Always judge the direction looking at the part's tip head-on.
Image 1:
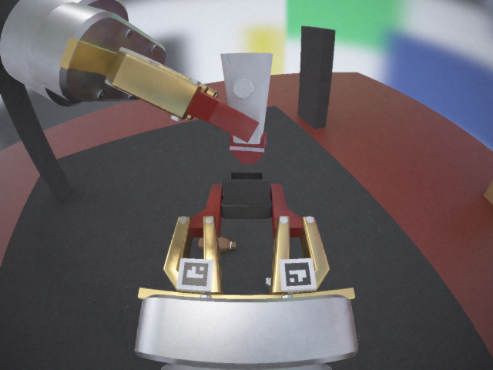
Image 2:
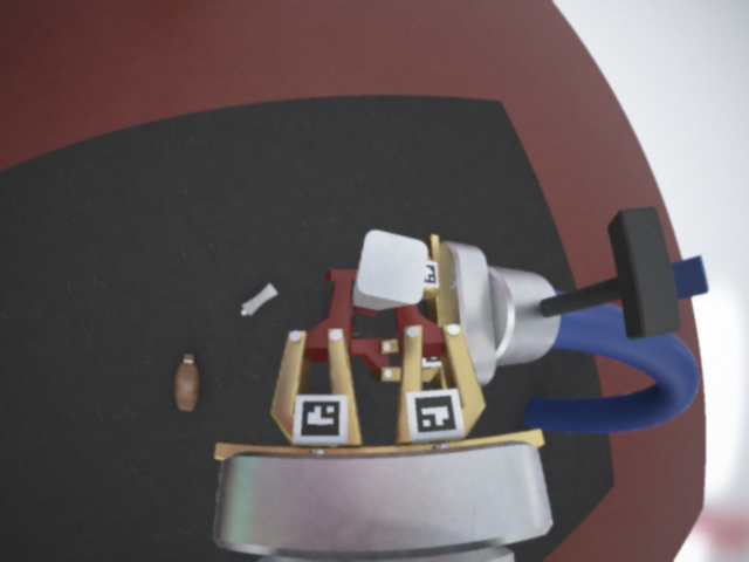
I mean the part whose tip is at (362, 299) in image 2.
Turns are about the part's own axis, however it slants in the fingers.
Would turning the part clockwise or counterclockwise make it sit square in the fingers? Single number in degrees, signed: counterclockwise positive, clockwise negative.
-12

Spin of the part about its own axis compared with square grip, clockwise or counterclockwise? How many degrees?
12° counterclockwise
